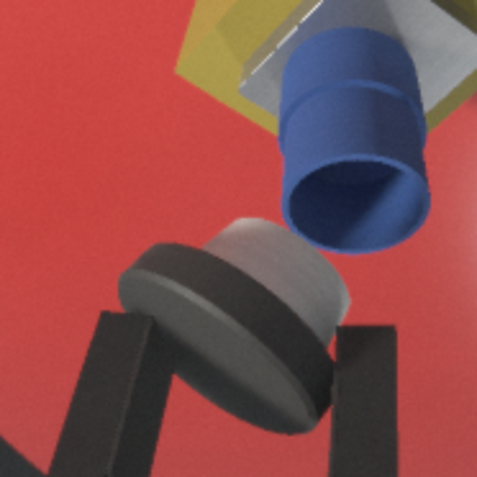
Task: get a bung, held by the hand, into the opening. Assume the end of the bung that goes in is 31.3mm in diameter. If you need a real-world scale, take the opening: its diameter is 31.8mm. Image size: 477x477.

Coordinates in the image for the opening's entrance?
(356, 208)
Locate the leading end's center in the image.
(286, 271)
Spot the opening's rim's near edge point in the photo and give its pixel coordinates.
(357, 159)
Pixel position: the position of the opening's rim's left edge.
(288, 208)
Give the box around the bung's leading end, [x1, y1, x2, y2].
[228, 217, 349, 320]
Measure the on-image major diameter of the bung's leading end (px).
145 px
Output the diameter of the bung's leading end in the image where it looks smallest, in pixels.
66 px
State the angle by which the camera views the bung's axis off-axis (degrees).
62°
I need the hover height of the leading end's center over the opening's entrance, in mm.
28.6 mm
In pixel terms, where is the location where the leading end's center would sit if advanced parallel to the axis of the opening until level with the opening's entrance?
(291, 171)
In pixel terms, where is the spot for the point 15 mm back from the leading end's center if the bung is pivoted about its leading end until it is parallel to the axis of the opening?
(283, 334)
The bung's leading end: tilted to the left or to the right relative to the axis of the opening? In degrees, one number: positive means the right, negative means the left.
+32
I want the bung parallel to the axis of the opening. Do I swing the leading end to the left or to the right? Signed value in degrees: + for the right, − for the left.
-32
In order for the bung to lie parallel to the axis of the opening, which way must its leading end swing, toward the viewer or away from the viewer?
Away
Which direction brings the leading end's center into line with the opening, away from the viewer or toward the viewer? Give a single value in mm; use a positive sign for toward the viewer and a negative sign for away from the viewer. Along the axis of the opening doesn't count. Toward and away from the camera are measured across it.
-12.2
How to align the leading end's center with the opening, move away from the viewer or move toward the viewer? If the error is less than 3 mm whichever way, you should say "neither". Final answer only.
Away
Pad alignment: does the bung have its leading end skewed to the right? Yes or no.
Yes
